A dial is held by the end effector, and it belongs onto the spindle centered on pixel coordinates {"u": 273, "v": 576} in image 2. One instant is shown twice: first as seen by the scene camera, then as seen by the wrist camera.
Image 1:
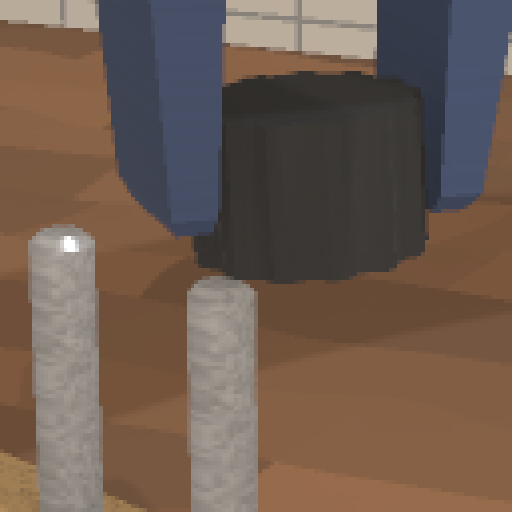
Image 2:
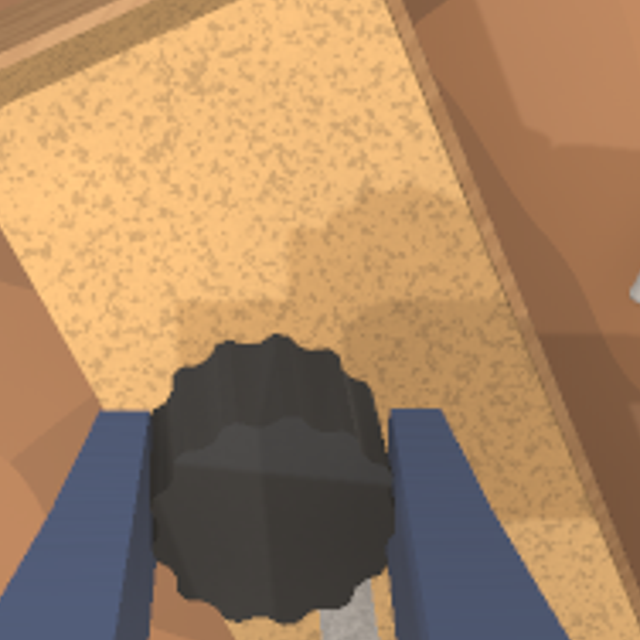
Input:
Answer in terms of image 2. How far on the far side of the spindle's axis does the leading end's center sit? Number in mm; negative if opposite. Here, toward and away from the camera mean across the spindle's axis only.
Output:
-21

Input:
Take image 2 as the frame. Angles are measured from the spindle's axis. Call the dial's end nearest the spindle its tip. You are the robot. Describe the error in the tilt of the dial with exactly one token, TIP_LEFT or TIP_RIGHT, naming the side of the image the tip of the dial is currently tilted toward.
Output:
TIP_LEFT

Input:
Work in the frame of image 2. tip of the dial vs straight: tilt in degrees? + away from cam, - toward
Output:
-2°

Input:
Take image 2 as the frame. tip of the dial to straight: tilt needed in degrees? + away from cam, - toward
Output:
+2°
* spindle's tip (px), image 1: (220, 282)
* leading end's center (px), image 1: (311, 247)
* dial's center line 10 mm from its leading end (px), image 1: (304, 136)
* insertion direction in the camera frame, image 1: [-0.02, 0.96, 0.28]
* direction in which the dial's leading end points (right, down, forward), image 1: [0.03, 0.96, 0.26]
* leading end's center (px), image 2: (265, 437)
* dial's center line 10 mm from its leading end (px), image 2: (272, 501)
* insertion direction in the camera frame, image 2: [-0.04, -0.49, 0.87]
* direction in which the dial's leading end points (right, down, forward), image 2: [-0.08, -0.52, 0.85]
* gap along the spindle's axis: 10 mm
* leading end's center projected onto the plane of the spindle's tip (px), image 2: (262, 384)
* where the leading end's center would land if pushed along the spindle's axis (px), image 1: (312, 352)

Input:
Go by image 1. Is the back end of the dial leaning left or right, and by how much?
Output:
Left, 3°

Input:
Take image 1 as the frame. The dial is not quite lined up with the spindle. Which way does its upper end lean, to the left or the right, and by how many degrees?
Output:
To the left, 3°
